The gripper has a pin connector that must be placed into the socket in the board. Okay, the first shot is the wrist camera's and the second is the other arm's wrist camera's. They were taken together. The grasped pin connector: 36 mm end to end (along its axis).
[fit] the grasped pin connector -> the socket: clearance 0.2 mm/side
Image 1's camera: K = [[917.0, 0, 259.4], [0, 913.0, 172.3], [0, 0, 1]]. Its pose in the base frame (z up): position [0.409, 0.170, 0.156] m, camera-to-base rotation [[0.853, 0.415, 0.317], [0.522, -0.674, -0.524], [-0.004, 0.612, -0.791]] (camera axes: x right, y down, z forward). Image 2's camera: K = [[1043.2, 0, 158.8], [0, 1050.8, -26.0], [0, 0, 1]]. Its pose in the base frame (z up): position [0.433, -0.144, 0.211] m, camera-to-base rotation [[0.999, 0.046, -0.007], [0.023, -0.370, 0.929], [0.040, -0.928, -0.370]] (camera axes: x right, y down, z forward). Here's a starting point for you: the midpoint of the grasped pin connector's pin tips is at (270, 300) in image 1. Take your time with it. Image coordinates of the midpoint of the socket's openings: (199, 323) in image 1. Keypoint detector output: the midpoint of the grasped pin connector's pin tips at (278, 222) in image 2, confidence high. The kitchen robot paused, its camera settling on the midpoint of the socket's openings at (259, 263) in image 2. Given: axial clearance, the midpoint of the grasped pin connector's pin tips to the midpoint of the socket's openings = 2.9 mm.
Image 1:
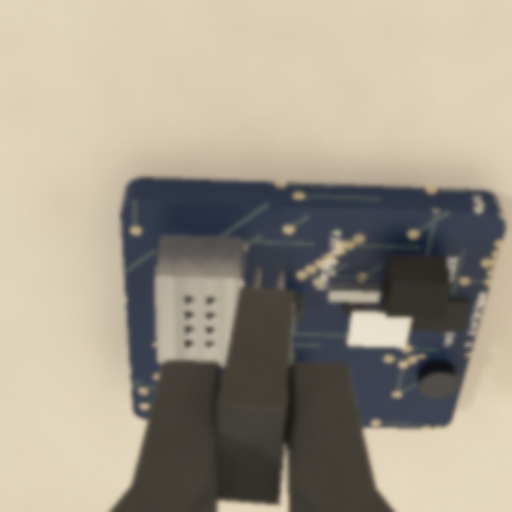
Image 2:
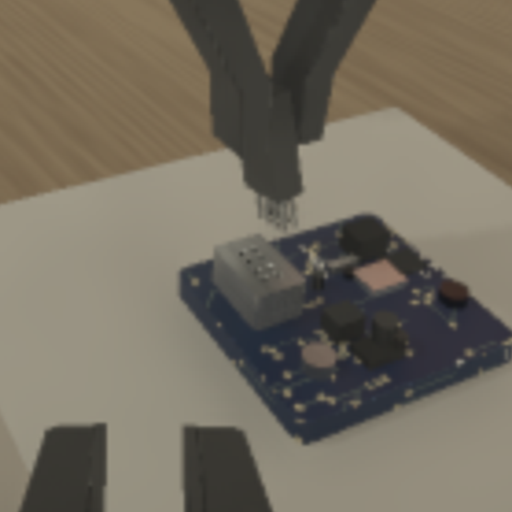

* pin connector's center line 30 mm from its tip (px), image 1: (253, 422)
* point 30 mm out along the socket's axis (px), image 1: (187, 482)
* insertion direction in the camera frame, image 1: [0.00, -0.61, 0.79]
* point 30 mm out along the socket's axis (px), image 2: (268, 157)
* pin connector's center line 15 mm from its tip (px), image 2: (270, 167)
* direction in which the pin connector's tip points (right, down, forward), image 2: [0.15, 0.97, 0.20]
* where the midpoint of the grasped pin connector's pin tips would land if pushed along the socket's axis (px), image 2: (277, 232)
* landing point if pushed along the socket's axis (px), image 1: (270, 287)

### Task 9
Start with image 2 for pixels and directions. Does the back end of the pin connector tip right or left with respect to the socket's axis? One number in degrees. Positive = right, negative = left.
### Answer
-13

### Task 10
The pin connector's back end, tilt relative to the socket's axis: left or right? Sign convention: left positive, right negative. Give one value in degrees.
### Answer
13

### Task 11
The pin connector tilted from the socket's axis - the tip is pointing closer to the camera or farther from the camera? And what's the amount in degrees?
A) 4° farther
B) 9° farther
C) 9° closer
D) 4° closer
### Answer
C

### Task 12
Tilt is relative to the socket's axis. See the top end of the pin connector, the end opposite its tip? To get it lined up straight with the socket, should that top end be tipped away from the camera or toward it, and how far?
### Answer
Toward the camera, 9 degrees.

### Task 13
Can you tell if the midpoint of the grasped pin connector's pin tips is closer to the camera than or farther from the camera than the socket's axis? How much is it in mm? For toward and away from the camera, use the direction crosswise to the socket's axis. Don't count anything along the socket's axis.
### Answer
farther, 13.9 mm

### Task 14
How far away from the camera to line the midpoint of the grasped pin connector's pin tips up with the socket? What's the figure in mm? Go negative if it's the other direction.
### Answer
-13.9

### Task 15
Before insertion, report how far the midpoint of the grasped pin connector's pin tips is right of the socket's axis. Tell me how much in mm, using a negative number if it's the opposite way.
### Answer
3.8

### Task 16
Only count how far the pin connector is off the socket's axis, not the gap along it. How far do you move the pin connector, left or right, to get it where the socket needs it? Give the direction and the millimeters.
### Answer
3.8 mm left

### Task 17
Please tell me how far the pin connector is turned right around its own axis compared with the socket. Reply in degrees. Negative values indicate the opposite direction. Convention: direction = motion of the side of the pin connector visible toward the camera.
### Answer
2

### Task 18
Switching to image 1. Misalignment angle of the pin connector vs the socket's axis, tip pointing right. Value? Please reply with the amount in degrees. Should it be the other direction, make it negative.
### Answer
5

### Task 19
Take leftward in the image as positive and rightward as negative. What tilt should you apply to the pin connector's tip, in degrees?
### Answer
5°
